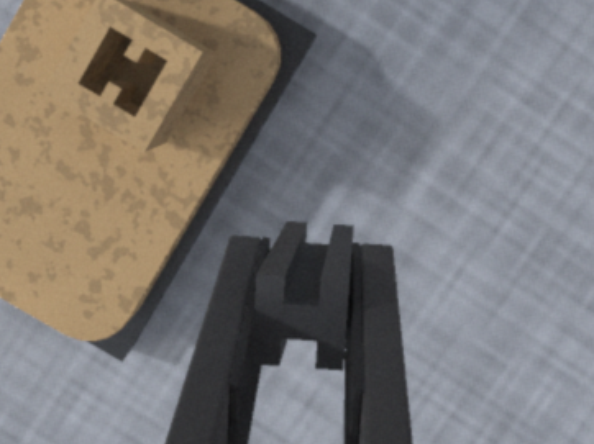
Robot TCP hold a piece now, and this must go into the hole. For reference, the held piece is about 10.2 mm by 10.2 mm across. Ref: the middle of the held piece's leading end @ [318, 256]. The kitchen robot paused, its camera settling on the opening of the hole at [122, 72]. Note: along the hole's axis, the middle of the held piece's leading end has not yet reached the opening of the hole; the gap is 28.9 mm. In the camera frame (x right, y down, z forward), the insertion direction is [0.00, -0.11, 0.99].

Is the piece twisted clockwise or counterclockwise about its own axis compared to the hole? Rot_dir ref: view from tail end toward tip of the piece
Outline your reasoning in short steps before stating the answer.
Across its tip, its midline runs from [284, 254] to [351, 258]
Matched to the hole, that would run from [289, 239] to [347, 273]
So it's rolled about 27° counterclockwise
=> counterclockwise

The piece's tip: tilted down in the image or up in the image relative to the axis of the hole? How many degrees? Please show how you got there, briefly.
Tip at [318, 256]
30 mm back along its center line: [307, 296]
If it were straight, that would be at [311, 299]
The difference has a component of 2.5 px up in the image
At about 7.9 px/mm, that's 2.5 / 7.9 = 0.3 mm
Its tail end leans asin(0.3 / 30) = 1° that way, so its tip points down in the image
=> down, 1°

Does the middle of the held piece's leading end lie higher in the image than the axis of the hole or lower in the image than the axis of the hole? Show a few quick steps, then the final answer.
Tip at [318, 256], hole at [122, 72]
Gap along the axis ≈ 28.9 mm
Pushed straight in, it lands at [322, 227]
Its miss has a component of 155.7 px down in the image
Scale that way ≈ 5.59 px/mm
Offset = 155.7 / 5.59 = 27.9 mm
=> lower

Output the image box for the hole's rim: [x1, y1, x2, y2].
[79, 30, 166, 113]
